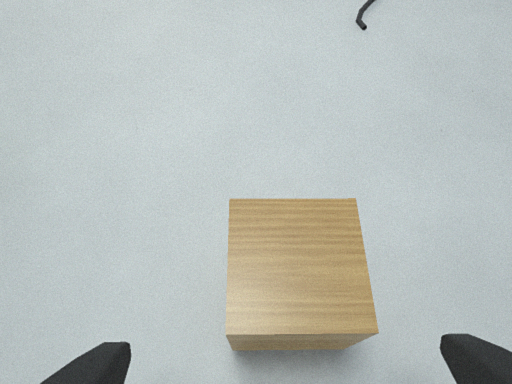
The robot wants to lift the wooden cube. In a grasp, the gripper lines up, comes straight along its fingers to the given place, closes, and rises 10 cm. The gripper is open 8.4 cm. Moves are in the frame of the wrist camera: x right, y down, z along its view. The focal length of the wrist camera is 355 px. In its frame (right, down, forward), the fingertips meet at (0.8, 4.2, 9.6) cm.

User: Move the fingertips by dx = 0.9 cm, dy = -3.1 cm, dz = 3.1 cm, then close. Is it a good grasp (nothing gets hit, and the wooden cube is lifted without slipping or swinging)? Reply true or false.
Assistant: false
